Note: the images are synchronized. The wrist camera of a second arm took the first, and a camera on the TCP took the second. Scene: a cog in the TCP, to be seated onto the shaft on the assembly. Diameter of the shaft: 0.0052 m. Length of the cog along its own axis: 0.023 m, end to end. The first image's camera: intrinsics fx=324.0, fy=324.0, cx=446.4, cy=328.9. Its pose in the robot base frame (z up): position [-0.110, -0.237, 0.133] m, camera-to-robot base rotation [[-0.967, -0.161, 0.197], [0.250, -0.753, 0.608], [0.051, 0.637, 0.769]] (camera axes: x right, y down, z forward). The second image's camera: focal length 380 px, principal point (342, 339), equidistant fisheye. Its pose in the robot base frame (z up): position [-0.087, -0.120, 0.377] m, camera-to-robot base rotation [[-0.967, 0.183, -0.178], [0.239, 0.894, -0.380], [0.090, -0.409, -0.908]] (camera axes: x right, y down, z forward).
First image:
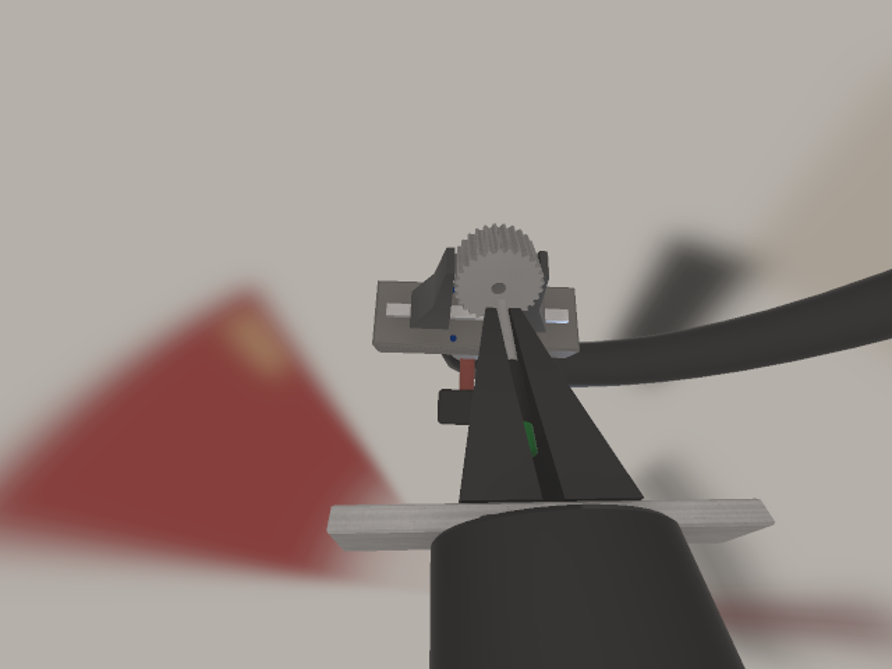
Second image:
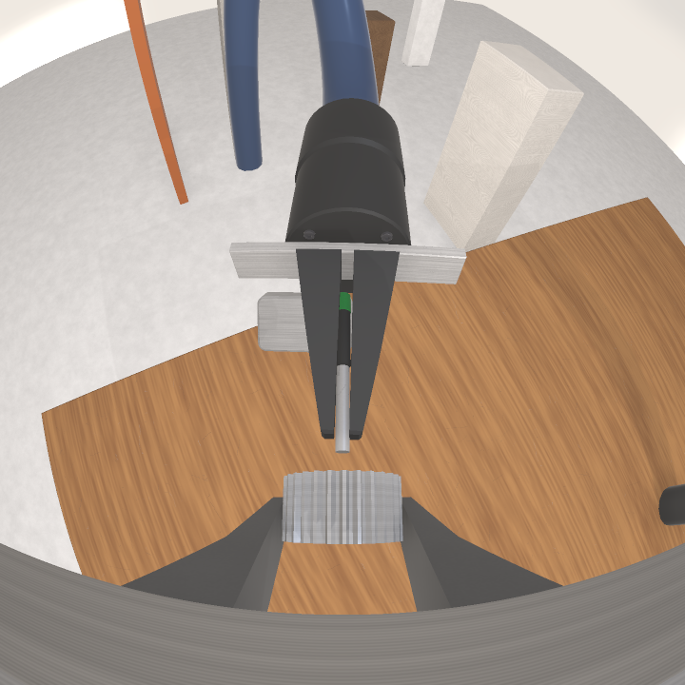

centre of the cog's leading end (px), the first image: (498, 288)
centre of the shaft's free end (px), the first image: (500, 303)
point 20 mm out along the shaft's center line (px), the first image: (496, 276)
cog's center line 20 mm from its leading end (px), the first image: (494, 264)
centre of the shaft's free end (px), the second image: (342, 451)
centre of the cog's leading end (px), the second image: (342, 479)
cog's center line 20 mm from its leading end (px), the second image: (342, 534)
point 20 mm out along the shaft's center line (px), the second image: (342, 506)
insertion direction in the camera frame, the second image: [0.00, -0.88, 0.48]
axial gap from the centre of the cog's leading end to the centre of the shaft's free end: 10.0 mm
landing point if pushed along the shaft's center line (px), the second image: (342, 452)
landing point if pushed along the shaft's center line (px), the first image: (501, 302)
